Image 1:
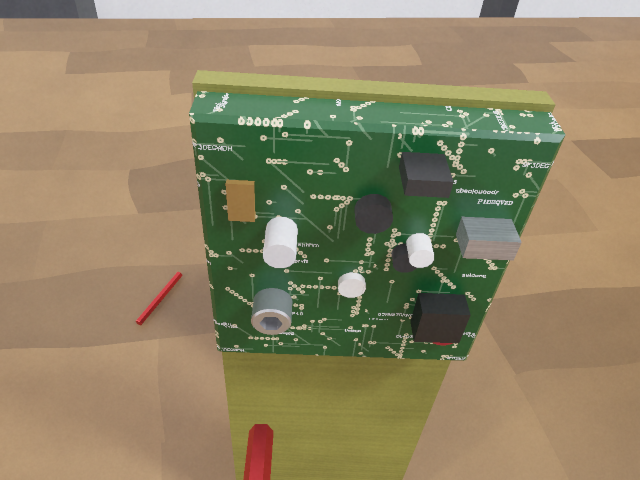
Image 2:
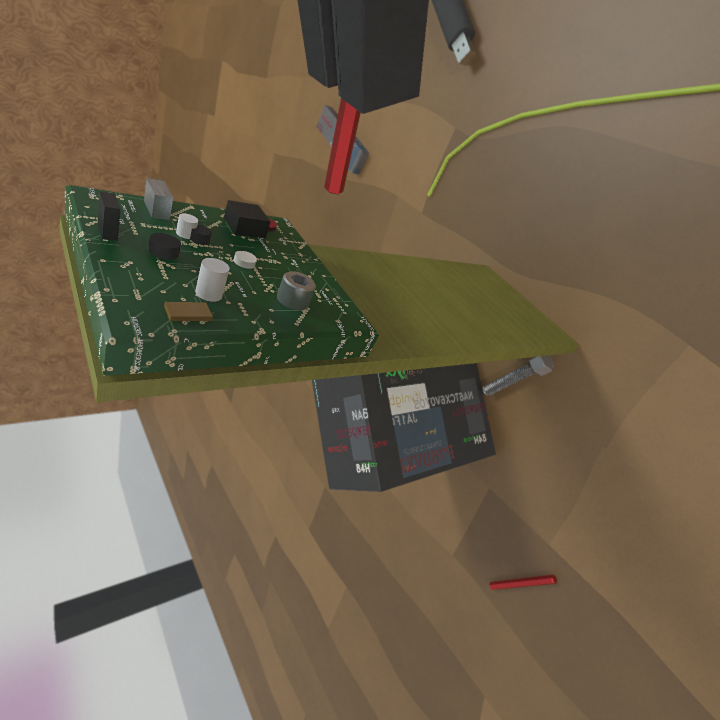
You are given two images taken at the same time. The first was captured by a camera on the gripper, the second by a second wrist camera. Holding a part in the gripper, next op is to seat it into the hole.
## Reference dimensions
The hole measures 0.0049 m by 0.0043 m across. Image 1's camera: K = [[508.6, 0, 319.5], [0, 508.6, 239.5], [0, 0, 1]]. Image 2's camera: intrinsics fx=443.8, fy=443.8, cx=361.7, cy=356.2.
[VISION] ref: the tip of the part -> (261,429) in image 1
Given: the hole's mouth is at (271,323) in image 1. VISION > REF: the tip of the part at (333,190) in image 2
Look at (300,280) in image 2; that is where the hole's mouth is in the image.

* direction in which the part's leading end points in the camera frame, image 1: [-0.02, -0.53, 0.85]
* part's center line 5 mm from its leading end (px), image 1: (259,455)
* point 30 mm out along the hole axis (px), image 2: (344,160)

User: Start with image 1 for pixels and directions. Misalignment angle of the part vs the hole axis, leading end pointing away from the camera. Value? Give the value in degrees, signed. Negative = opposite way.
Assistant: +10

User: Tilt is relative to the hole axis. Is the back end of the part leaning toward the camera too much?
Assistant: Yes
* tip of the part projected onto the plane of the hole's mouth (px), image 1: (270,323)

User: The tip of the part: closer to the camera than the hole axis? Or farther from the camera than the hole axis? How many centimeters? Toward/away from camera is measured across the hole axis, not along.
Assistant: 0.00 cm

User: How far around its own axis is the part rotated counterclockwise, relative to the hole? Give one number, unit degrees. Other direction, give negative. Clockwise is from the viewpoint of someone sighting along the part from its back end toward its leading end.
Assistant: +1

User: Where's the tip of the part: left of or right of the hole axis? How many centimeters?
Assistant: 0.00 cm
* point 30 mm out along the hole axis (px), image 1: (258,468)
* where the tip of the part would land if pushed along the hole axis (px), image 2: (300,280)
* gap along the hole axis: 2.33 cm
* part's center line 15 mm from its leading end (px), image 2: (348,117)
